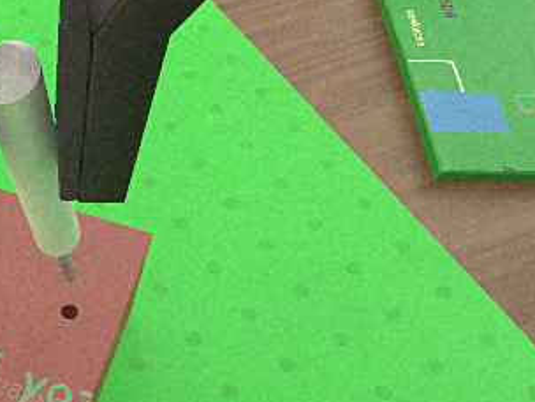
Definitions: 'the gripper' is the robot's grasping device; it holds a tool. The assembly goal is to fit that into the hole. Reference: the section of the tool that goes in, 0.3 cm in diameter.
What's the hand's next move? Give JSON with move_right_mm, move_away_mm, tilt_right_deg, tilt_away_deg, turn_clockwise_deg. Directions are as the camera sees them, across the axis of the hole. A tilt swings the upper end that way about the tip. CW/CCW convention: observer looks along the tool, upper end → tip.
{"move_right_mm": 0.2, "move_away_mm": -3.0, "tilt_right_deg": 10, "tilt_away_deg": 16, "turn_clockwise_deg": 0}
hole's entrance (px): [69, 311]
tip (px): [72, 281]
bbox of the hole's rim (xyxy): [60, 304, 78, 319]
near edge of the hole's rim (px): [68, 319]
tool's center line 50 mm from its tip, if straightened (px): [100, 47]
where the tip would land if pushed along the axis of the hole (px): [69, 300]
